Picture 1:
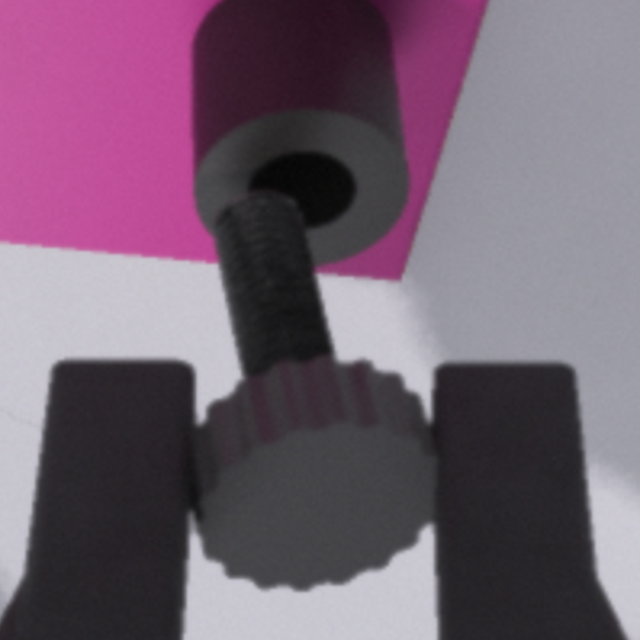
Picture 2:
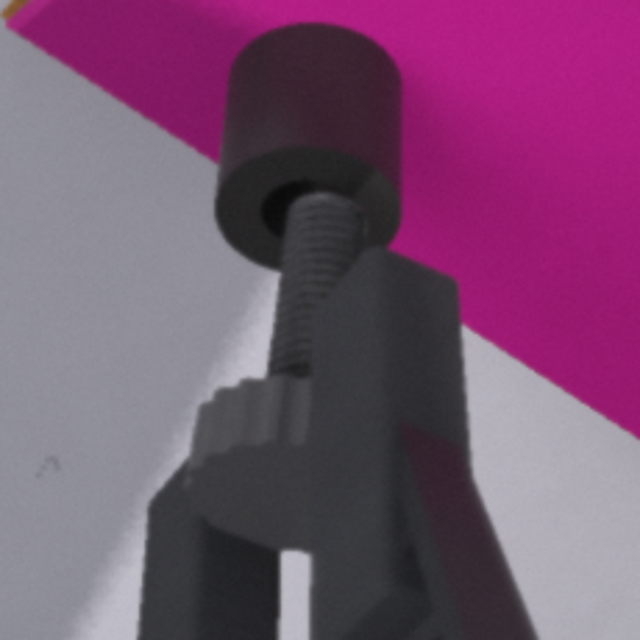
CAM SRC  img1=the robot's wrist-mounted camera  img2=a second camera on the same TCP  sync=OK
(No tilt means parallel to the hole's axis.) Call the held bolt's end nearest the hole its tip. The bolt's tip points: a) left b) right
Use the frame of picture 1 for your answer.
a

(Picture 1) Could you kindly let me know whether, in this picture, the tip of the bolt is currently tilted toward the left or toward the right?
The tip is tilted toward the left.

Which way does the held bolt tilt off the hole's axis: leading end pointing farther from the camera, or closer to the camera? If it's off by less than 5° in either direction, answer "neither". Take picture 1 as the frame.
neither

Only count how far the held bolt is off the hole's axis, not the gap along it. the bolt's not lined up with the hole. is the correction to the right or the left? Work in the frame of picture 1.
to the right

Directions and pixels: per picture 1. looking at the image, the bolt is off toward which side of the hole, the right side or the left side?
the left side
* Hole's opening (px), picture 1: [302, 191]
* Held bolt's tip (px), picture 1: [256, 222]
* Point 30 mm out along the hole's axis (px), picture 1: [330, 573]
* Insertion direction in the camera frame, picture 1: [-0.08, -0.57, 0.82]
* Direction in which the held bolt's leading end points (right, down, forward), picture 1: [-0.20, -0.56, 0.80]
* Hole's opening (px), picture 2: [307, 213]
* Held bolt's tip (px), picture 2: [328, 215]
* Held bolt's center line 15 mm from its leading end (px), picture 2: [306, 392]
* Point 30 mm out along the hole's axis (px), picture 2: [288, 560]
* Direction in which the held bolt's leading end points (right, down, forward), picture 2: [0.09, -0.69, 0.72]
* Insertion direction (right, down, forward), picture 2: [0.02, -0.61, 0.79]
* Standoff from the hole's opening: 2.7 mm
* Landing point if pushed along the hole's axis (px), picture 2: [329, 189]
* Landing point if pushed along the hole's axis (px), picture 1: [255, 192]
